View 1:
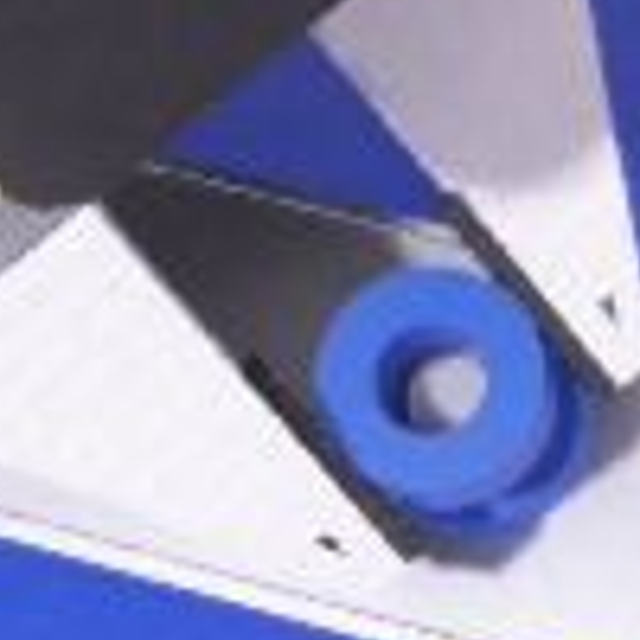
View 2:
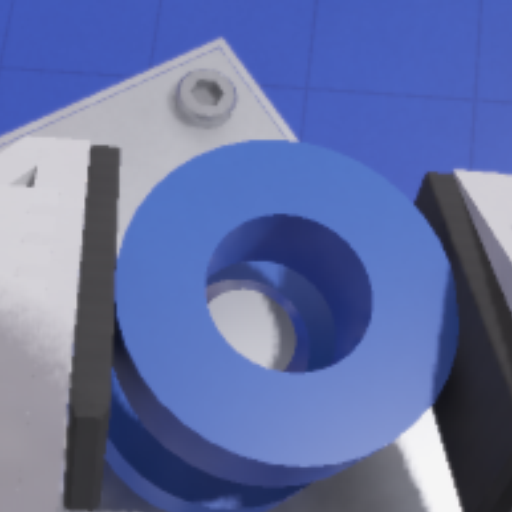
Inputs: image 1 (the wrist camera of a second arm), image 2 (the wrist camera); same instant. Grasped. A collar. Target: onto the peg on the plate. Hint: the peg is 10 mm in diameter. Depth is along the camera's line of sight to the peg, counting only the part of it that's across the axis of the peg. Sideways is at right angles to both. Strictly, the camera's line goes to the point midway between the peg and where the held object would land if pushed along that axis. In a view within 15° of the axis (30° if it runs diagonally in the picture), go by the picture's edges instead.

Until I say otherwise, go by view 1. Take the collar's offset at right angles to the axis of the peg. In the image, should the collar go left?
No
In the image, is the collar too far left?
Yes
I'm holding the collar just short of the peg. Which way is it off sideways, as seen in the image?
Left.
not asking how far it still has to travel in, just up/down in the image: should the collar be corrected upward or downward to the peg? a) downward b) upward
b
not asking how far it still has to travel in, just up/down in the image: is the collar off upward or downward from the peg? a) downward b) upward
a
